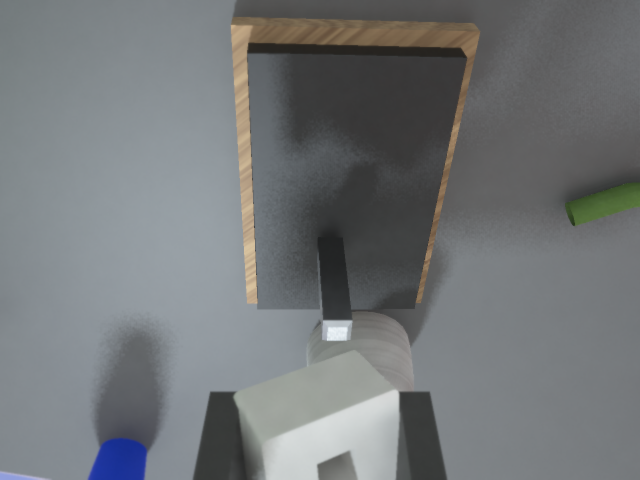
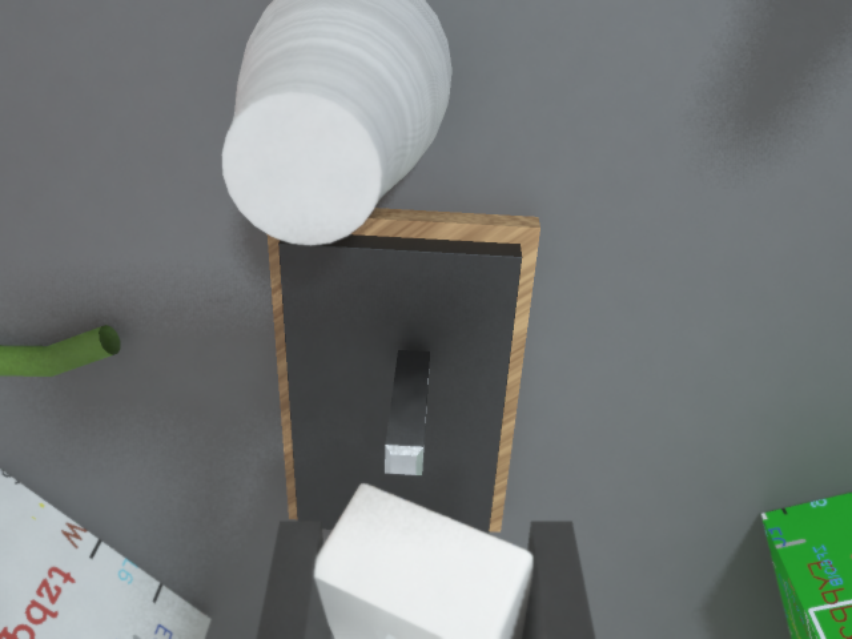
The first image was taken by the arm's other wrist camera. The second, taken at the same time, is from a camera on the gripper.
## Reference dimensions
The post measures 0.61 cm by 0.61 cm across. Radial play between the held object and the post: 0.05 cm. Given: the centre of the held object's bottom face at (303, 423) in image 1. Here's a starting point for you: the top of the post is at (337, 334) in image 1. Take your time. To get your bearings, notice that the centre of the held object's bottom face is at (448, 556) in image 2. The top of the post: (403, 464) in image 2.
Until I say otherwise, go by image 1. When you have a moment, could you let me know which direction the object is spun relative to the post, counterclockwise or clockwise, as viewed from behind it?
Counterclockwise
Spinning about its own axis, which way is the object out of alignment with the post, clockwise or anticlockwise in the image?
It's out anticlockwise.
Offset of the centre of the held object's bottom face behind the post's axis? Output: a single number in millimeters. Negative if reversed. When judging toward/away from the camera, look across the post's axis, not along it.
1.3
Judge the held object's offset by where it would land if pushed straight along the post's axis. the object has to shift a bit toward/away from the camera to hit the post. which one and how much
toward, 1.3 mm
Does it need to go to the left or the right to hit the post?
right
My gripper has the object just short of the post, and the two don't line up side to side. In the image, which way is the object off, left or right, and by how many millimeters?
Left, 7.5 mm
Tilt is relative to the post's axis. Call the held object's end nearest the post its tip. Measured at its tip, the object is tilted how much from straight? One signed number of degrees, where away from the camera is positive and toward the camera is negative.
+17°
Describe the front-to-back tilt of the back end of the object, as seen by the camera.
Leaning toward the camera
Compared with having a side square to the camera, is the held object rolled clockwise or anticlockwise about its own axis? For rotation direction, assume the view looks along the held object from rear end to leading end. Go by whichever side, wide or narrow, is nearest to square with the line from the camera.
Clockwise
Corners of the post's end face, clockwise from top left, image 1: (328, 327), (347, 327), (346, 340), (327, 340)
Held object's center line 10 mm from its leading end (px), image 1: (328, 458)
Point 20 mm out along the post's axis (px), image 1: (344, 418)
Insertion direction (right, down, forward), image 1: [-0.04, -0.64, 0.77]
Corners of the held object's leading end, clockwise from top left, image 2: (359, 479), (534, 551), (528, 626), (381, 559)
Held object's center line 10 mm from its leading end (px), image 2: (415, 623)
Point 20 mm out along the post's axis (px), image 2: (393, 564)
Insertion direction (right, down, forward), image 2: [0.04, -0.52, 0.85]
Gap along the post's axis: 19.6 mm
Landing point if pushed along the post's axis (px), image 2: (450, 458)
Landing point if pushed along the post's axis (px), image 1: (301, 340)
